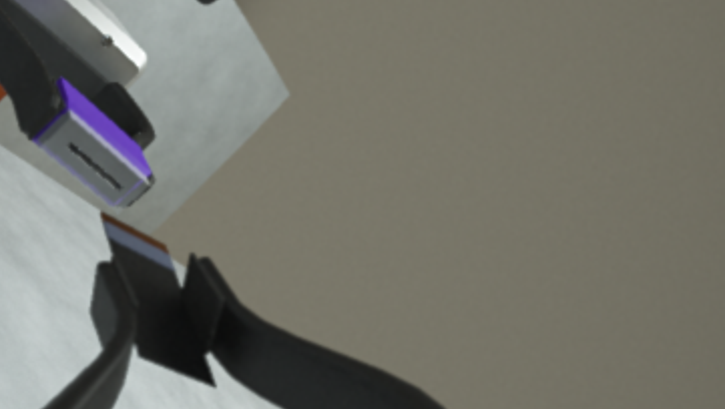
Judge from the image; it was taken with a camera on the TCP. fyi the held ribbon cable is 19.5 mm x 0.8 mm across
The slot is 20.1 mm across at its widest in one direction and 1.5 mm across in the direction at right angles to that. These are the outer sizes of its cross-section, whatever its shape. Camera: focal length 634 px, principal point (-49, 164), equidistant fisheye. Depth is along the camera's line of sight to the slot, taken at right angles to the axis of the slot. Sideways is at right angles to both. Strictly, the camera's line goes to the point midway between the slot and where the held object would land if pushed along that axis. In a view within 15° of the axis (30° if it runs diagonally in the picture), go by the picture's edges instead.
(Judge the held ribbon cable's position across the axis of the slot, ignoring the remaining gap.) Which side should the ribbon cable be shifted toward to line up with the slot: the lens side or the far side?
the lens side

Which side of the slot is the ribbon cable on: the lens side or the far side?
the far side

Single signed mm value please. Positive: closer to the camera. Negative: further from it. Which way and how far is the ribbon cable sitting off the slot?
-3.2

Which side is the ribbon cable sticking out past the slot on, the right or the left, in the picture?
right

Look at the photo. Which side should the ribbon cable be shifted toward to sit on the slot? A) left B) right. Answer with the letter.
A

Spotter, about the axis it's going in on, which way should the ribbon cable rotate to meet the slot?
Clockwise

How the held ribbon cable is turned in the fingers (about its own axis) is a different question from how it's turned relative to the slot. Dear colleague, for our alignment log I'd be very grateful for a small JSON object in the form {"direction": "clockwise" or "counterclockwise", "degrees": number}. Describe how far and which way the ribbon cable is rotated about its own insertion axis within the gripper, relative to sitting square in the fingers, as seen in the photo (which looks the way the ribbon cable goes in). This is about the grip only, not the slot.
{"direction": "clockwise", "degrees": 28.2}

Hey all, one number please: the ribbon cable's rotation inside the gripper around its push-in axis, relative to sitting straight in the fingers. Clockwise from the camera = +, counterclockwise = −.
28.2°

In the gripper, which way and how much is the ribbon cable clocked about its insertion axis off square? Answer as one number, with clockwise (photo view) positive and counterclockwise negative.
28.2°
